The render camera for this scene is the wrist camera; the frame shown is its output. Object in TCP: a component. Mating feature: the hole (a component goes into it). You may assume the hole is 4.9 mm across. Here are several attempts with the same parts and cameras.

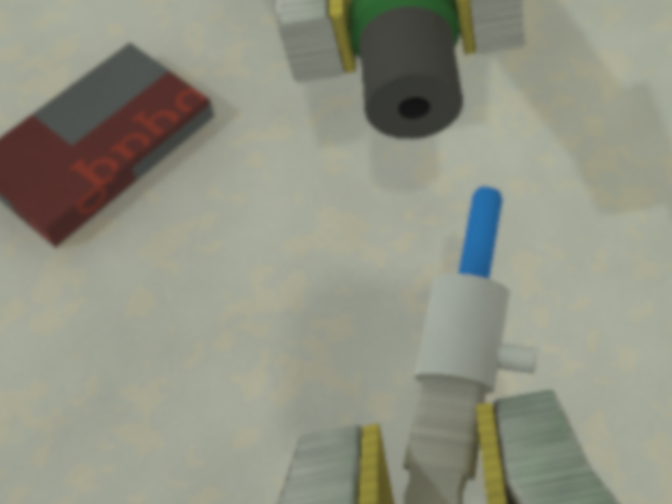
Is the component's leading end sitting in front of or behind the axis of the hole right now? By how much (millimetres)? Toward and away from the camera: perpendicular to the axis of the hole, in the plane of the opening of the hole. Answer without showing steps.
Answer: behind, 1.8 mm
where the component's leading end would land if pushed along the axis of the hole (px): (474, 107)
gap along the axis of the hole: 16.5 mm

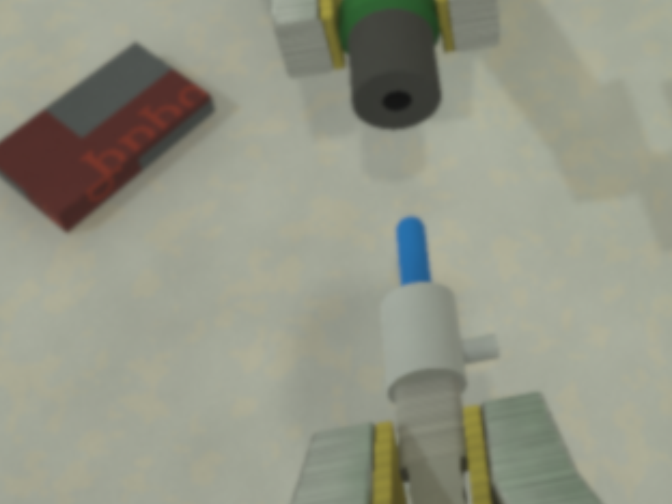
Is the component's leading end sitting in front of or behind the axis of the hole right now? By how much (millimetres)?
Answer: in front, 0.1 mm
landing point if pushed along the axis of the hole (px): (397, 100)
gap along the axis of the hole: 25.5 mm

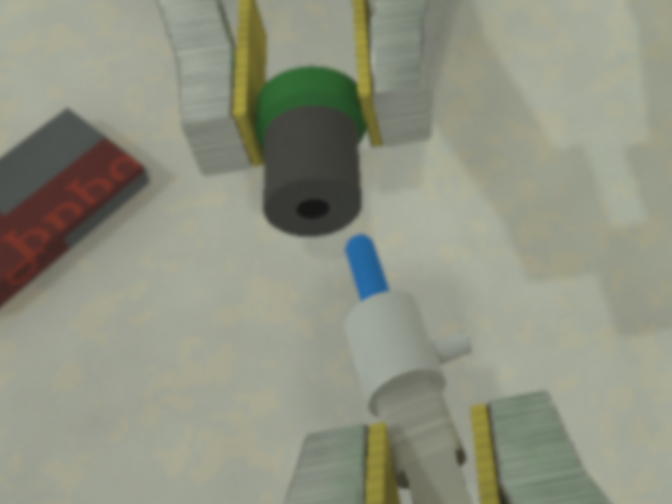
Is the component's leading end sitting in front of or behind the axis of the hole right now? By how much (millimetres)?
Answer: in front, 0.7 mm
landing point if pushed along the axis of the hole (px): (355, 203)
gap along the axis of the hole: 7.3 mm

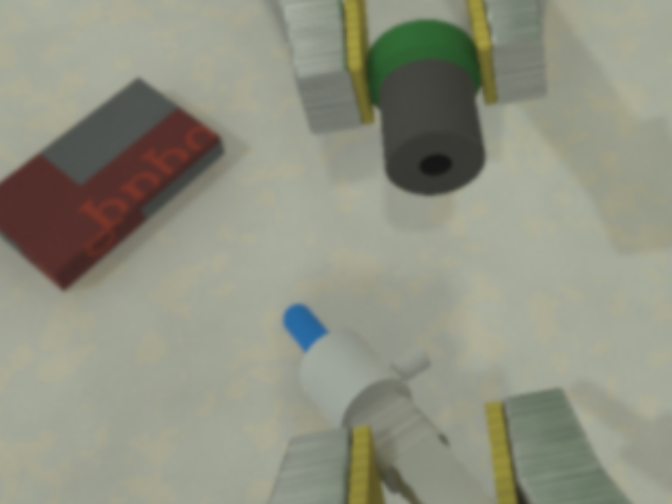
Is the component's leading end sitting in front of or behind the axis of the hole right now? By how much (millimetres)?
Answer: behind, 21.6 mm
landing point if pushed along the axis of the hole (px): (293, 264)
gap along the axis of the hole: 9.0 mm

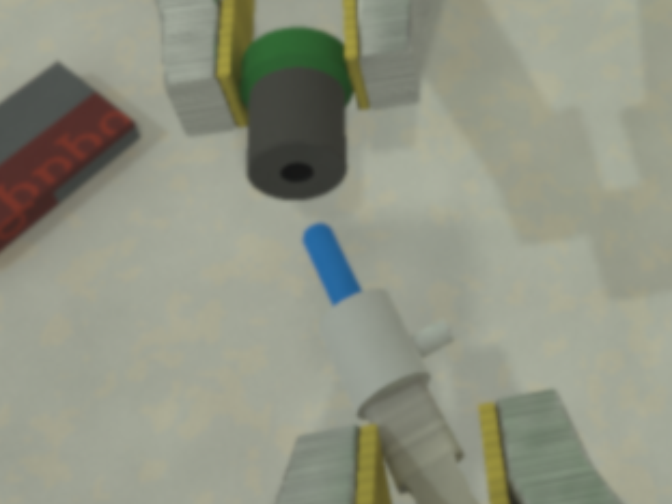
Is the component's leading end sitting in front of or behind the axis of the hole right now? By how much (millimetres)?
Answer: in front, 2.1 mm
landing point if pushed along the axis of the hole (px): (313, 163)
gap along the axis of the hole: 11.9 mm

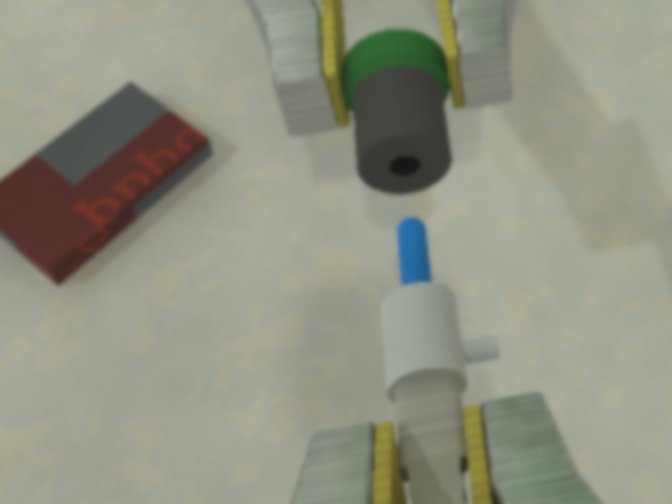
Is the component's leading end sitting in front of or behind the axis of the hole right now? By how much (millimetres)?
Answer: 0.0 mm
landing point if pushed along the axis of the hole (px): (404, 166)
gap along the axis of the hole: 11.4 mm

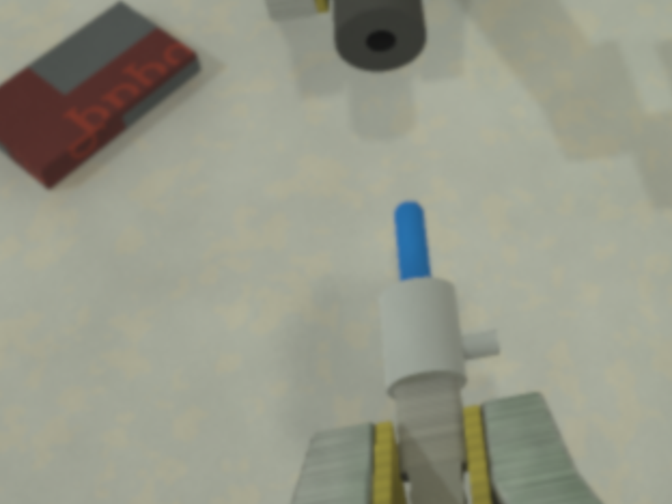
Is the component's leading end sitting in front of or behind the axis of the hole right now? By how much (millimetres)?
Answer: behind, 5.5 mm
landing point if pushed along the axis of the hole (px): (393, 63)
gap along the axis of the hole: 30.1 mm

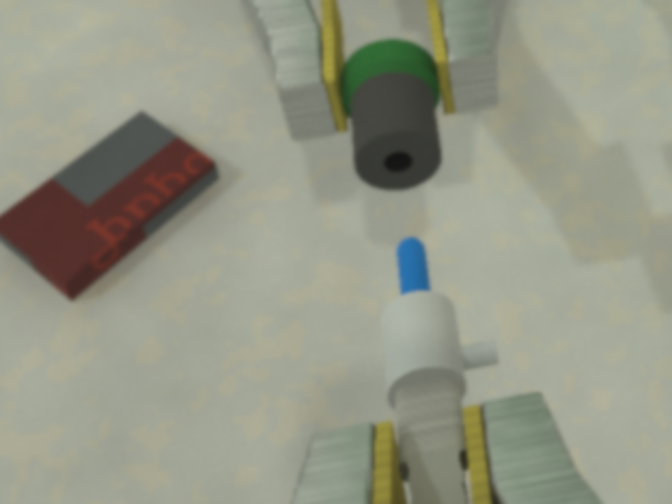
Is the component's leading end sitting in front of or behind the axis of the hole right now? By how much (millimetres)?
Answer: in front, 3.9 mm
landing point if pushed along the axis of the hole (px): (399, 146)
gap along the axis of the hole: 21.5 mm
